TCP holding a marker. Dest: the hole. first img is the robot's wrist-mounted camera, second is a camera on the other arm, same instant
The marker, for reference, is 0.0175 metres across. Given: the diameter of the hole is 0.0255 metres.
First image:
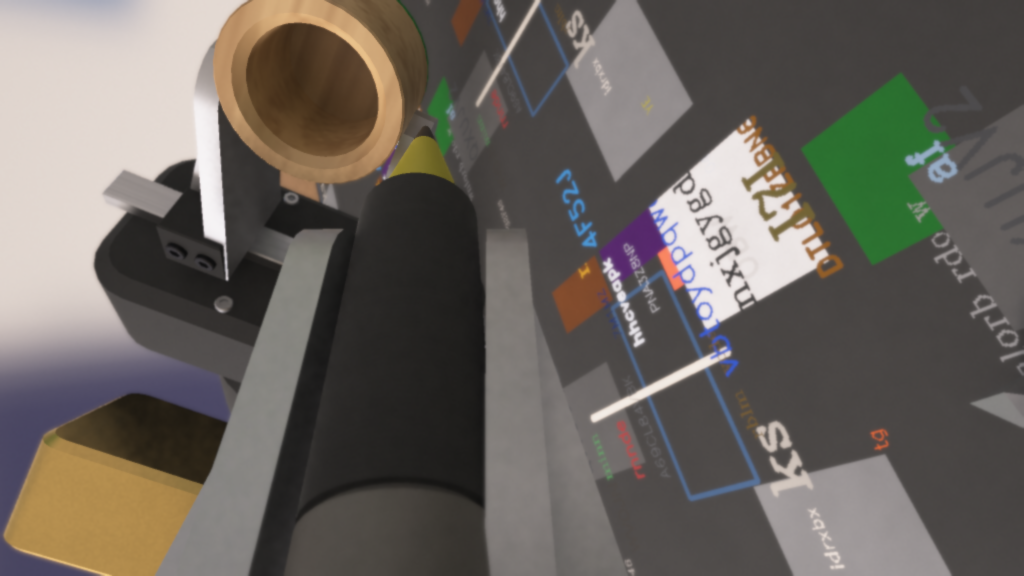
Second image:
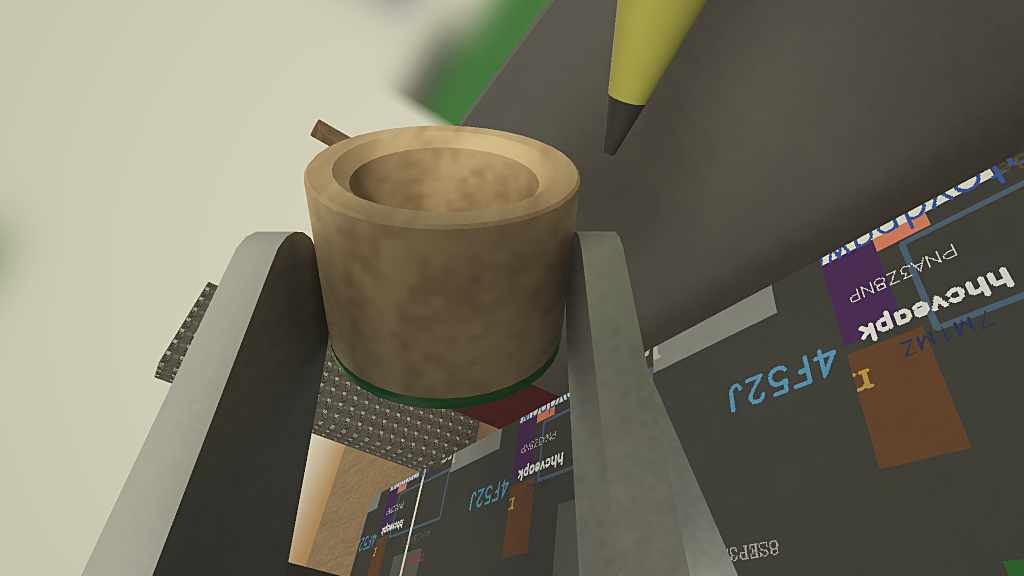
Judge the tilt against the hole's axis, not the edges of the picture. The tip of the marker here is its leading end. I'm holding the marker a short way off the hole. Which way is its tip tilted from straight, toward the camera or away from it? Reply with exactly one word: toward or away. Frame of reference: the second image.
away
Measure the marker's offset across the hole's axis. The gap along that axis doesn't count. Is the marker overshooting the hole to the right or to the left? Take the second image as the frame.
right
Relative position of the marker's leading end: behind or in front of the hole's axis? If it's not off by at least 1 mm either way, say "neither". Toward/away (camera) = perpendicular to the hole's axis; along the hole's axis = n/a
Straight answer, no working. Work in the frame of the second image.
Behind
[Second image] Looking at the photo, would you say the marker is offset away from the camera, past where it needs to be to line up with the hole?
Yes
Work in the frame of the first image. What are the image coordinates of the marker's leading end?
x=425, y=129
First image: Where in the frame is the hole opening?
x=309, y=97
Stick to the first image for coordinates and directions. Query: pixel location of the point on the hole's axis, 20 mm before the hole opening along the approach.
x=266, y=135
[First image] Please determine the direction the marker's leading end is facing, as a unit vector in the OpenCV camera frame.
[-0.08, -0.67, 0.74]
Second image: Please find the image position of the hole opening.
x=445, y=165
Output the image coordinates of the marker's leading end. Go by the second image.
x=608, y=152
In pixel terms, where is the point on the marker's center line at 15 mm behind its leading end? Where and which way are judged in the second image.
x=646, y=40
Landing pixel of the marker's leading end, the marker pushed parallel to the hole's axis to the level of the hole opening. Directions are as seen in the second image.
x=607, y=162
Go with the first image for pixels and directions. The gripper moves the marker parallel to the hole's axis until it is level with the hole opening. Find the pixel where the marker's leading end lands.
x=427, y=127
